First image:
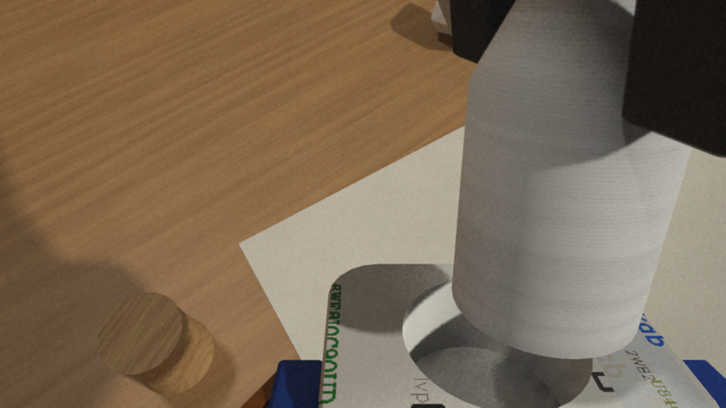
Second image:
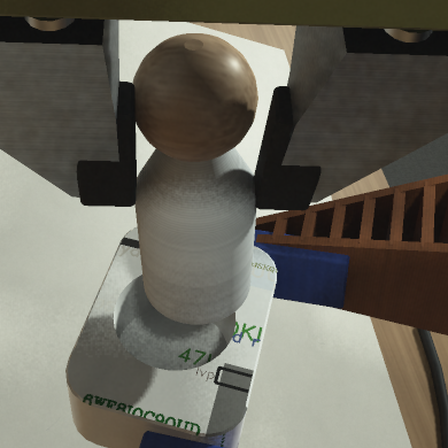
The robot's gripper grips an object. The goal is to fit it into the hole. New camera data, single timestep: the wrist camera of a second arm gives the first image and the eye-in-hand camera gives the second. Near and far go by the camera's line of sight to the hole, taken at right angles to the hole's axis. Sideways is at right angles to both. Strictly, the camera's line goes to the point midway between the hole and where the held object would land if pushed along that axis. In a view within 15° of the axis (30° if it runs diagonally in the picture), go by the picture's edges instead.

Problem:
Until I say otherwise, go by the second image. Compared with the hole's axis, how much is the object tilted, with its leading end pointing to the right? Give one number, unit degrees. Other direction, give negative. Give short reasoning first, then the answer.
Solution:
Leading end at [197, 280]
50 mm back along its center line: [194, 79]
If it were straight, that would be at [216, 80]
The difference has a component of 22.4 px to the left
At about 6.71 px/mm, that's 22.4 / 6.71 = 3.3 mm
Its back end leans asin(3.3 / 50) = 4° that way, so its leading end points to the right
=> 4

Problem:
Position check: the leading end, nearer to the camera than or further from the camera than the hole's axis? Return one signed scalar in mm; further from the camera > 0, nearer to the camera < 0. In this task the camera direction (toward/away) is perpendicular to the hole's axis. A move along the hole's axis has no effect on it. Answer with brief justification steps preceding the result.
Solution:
The second image: leading end at [197, 280], hole at [174, 315]
The first image: leading end at [539, 300], hole at [493, 334]
Let g be the gap along the axis, d the offset away from the second image's camera, and s the offset to the right in the second image
s ≈ 4.0 mm
In the second image it looks 7.3 mm out along the axis: 0.55 g + 0.83 d - 0.02 s = 7.3
In the first image it looks 4.6 mm across the axis (right is positive): 0.84 d + 0.54 s = 4.6
Solving: g = 9.0 mm, d = 2.9 mm
=> 2.9

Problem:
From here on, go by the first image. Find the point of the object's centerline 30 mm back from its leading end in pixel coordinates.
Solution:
[584, 48]

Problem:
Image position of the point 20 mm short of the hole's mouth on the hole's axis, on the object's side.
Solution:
[516, 210]

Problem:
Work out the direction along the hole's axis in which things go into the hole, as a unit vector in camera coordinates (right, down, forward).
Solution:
[0.00, 0.88, 0.47]

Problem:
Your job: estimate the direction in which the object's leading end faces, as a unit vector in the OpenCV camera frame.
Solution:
[0.02, 0.91, 0.41]

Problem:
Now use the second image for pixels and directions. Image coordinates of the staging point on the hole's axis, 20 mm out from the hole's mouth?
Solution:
[178, 256]

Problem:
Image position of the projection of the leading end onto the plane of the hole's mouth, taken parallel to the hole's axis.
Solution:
[194, 306]

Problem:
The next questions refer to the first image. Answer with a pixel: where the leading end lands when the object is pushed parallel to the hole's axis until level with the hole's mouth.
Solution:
[526, 352]

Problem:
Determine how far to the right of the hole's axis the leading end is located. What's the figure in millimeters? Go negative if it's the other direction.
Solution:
4.6

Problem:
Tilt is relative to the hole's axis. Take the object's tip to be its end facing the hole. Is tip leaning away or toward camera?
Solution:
toward

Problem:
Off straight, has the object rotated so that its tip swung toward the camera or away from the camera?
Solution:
Toward the camera
